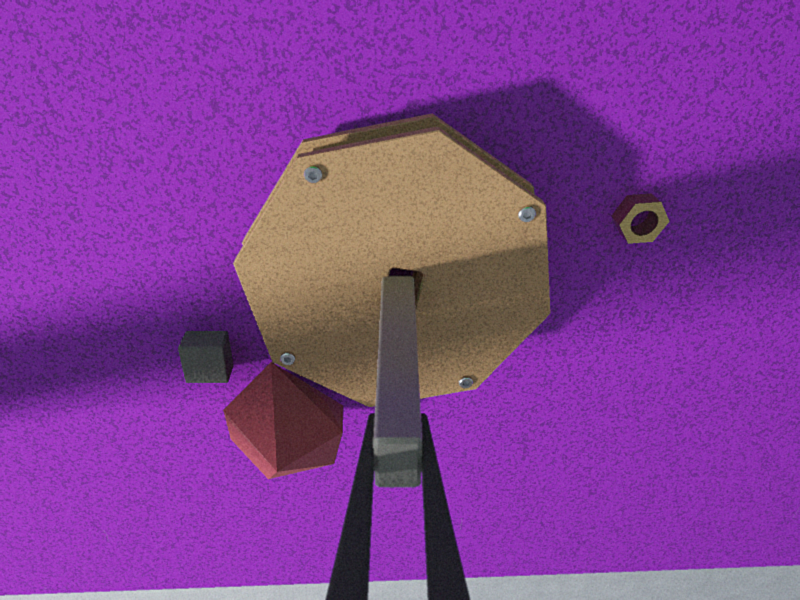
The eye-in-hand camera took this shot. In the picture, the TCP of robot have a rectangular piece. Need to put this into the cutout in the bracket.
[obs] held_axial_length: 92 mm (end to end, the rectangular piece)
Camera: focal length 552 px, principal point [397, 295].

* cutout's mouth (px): [402, 291]
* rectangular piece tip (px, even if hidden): [397, 295]
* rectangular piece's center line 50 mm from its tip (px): [397, 370]
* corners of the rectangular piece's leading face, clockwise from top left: [384, 277], [410, 277], [410, 312], [385, 312]
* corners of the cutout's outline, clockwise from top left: [391, 267], [424, 273], [413, 313], [381, 308]
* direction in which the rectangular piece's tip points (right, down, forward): [0.00, -0.51, 0.86]
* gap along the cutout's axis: 0.6 mm
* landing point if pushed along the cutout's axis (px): [397, 294]

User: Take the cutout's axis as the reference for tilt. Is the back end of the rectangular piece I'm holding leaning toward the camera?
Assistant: Yes.

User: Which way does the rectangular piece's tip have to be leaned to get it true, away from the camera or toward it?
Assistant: Toward

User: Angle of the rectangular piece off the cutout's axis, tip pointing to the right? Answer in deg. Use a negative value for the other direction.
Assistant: 2

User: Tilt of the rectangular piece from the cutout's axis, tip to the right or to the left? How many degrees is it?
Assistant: right, 2°

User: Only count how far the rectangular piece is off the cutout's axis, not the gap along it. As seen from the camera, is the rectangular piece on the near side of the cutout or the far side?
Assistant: far

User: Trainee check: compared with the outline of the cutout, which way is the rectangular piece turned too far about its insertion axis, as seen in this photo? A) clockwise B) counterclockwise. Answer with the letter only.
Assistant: B

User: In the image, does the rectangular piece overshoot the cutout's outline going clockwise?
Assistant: No.
